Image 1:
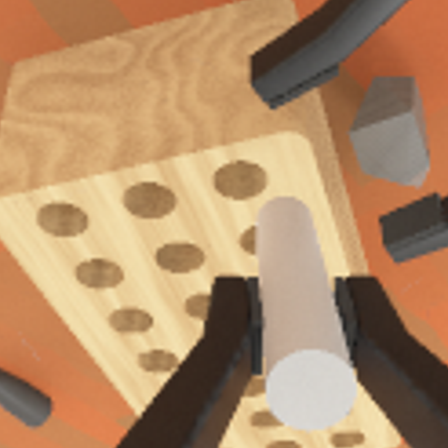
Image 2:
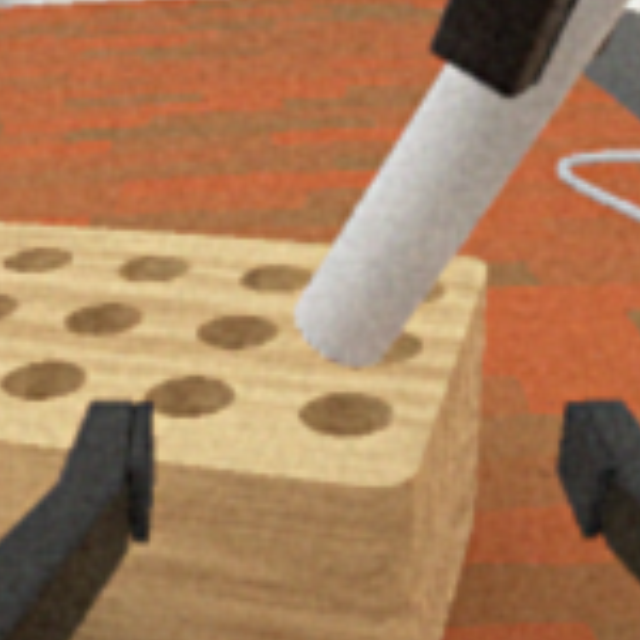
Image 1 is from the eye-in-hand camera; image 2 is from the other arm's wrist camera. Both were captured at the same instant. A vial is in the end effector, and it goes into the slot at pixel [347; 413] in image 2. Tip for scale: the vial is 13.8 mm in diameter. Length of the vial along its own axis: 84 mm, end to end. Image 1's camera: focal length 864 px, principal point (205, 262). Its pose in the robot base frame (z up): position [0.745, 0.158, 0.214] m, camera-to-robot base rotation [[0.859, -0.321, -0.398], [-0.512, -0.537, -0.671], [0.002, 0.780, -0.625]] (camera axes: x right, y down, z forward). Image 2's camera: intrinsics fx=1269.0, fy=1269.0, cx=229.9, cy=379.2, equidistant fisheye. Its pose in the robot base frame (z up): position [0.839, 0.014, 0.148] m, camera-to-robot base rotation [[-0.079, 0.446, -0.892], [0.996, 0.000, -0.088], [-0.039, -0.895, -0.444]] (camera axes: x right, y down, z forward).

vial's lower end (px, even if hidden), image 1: (284, 222)
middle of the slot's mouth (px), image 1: (240, 180)
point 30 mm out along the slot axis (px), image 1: (243, 272)
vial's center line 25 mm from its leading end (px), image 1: (289, 257)
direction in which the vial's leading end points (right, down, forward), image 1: [0.04, -0.35, 0.94]
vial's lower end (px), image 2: (337, 334)
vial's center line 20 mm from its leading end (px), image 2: (408, 227)
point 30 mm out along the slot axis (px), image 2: (347, 225)
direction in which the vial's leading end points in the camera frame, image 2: [-0.41, 0.66, 0.63]
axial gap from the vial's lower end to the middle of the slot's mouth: 18.0 mm
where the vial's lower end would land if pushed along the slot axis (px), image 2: (337, 449)
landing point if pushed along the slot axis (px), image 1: (280, 169)
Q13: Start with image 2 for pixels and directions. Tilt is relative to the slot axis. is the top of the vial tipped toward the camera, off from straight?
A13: yes
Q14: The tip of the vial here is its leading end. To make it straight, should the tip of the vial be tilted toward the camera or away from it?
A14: The tip should be tilted 15.0° toward the camera.
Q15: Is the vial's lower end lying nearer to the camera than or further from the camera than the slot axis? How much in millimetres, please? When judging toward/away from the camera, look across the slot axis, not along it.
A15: 10.7 mm nearer
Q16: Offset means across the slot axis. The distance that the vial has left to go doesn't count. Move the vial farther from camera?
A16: Yes
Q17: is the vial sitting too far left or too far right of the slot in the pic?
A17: too far left
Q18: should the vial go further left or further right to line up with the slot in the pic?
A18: further right
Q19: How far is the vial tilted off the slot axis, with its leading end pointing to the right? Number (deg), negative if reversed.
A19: -27.5
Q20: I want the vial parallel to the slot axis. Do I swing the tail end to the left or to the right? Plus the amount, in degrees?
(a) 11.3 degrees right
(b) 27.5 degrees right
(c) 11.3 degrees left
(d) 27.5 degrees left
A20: d
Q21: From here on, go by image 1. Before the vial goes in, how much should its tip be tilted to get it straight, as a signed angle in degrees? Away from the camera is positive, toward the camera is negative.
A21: -31.1°
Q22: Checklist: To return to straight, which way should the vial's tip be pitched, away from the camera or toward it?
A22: The tip should be pitched 31.1° toward the camera.
